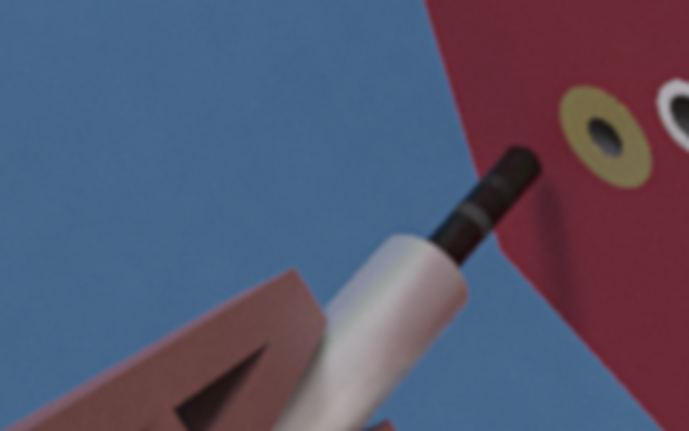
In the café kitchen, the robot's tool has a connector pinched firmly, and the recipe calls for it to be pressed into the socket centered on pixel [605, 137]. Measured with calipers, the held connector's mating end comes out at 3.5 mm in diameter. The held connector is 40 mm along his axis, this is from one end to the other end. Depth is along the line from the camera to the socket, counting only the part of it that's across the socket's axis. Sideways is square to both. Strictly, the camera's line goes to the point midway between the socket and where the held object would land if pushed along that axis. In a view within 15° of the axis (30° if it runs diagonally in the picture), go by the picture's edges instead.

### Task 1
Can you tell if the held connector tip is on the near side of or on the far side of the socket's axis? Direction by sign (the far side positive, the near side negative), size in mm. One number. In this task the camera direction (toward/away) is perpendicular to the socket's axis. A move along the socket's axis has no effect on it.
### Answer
9

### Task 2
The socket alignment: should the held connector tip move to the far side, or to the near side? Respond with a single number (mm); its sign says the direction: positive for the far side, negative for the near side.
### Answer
-9

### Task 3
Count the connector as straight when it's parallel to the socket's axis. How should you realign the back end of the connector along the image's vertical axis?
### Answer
Tilt it up

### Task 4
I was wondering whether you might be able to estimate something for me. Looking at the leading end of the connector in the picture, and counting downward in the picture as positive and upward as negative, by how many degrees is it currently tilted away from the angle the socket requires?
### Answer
-8.4°

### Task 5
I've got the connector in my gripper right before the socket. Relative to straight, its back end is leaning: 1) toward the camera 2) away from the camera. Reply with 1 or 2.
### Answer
1

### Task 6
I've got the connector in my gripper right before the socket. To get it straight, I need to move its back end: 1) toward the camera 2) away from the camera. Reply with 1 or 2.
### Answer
2
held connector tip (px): x=528, y=157
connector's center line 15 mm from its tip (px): x=417, y=283
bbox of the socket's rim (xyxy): [587, 116, 624, 157]
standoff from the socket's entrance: 1 mm
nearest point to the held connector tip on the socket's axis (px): x=593, y=147
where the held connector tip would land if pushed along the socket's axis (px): x=540, y=147
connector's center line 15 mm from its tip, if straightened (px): x=393, y=266
